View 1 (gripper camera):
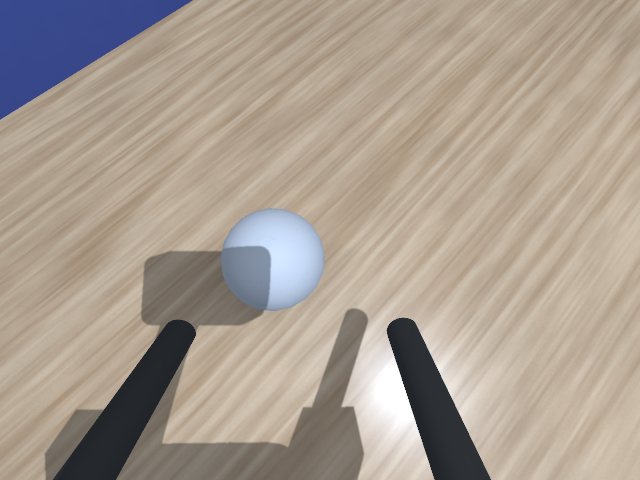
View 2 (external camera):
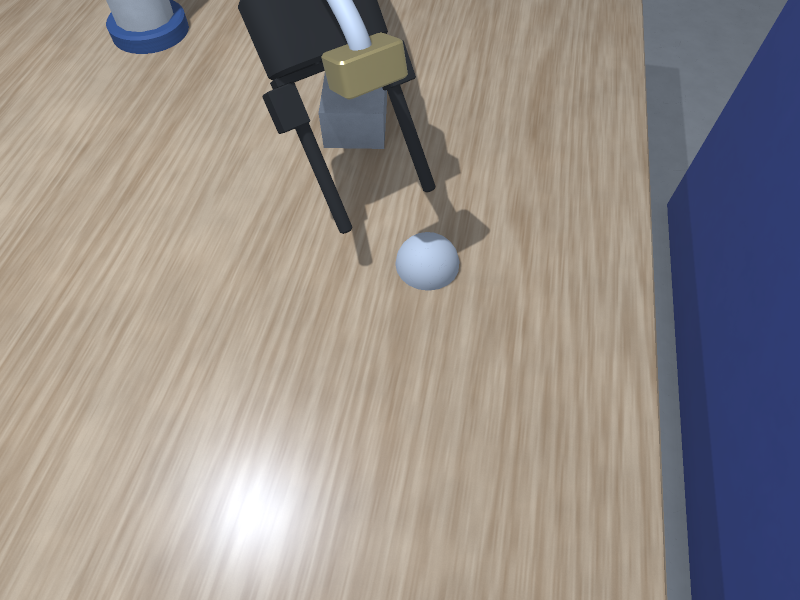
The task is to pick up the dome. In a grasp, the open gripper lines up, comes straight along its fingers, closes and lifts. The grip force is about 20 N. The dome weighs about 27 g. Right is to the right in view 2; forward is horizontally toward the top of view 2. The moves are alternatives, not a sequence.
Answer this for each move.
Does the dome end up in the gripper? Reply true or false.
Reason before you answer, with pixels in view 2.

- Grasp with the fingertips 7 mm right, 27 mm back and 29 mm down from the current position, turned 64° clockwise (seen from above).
Open fingertips: [362, 241] and [434, 275]
Their height above the table: 13 mm
Way in: a finger hits the dome at [442, 261].
Answer: false

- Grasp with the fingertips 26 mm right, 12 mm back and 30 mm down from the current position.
Open fingertips: [385, 263] and [452, 227]
Their height above the table: 12 mm
Way in: clear.
The fingers overlap it by 10 mm from their tips.
They meet a corner or a slope.
That's too steep for friction to hold.
Answer: false
